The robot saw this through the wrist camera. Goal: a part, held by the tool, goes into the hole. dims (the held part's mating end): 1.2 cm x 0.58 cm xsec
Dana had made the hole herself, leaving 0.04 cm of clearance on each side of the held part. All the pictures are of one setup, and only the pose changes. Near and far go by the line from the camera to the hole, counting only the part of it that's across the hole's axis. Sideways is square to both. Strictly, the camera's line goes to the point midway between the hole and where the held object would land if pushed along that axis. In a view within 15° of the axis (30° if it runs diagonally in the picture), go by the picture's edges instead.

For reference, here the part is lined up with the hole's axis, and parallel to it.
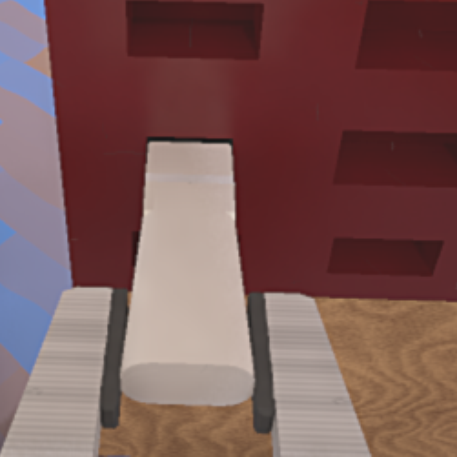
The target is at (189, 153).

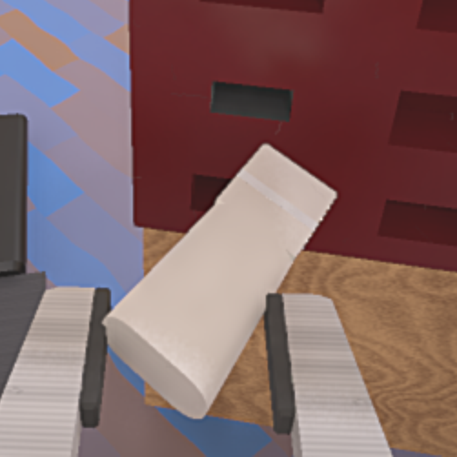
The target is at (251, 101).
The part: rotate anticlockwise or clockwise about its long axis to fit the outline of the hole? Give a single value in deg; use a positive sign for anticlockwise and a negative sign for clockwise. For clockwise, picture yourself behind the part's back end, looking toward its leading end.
13
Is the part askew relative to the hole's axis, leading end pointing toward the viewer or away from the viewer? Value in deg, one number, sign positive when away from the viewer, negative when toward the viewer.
1

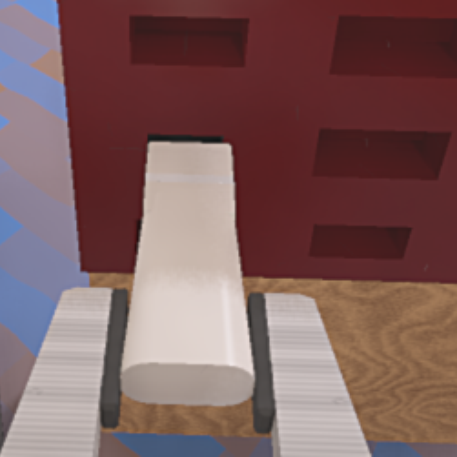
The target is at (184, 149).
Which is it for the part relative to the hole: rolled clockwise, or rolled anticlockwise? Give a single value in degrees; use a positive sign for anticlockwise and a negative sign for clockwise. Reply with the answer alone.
0
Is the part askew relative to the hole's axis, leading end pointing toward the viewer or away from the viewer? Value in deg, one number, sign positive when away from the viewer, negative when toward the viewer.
0

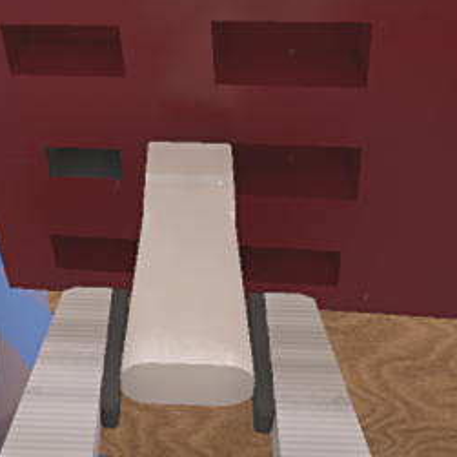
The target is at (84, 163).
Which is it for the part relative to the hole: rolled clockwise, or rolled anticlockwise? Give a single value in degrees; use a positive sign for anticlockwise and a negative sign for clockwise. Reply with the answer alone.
-5

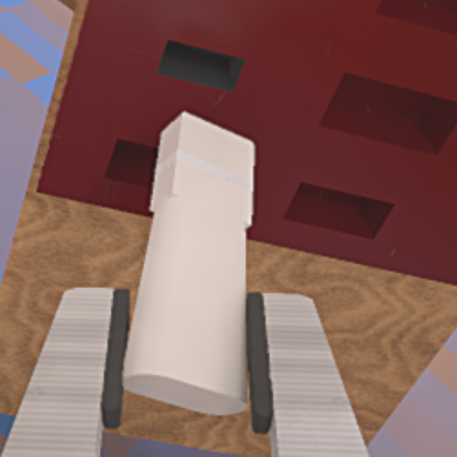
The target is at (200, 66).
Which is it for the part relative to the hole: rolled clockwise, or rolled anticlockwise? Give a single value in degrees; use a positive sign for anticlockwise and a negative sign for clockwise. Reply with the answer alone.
-14
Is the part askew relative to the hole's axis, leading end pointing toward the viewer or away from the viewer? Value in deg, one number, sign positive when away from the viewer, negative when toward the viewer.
-16

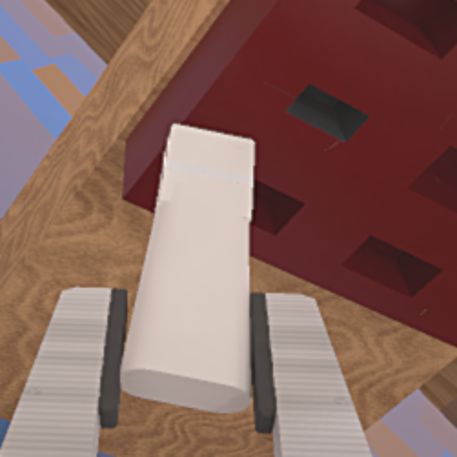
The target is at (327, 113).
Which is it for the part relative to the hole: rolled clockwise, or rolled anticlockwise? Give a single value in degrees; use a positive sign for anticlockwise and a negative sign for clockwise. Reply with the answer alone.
22
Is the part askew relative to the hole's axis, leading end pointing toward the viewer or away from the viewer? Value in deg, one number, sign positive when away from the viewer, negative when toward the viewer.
-10

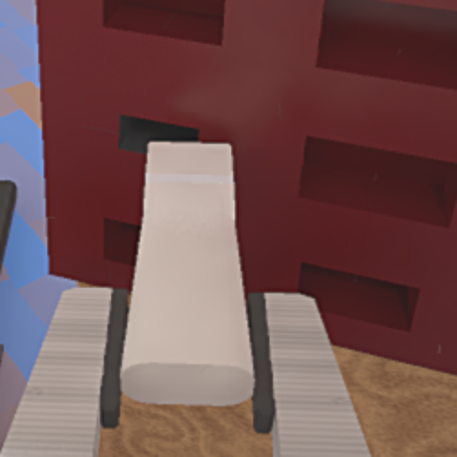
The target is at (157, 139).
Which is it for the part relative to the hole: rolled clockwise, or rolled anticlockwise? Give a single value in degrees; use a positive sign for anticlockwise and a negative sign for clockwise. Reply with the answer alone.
0
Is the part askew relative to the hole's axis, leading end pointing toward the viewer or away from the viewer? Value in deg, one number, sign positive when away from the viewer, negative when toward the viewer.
-4

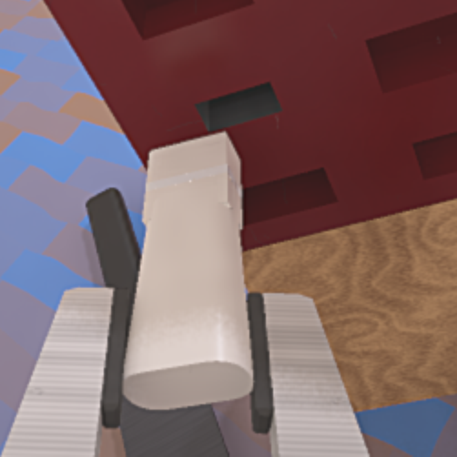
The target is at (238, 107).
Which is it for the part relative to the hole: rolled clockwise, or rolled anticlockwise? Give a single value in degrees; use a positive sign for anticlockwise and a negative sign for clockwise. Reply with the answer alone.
-1
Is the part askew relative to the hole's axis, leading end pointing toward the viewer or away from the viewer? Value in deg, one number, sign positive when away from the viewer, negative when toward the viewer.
-1
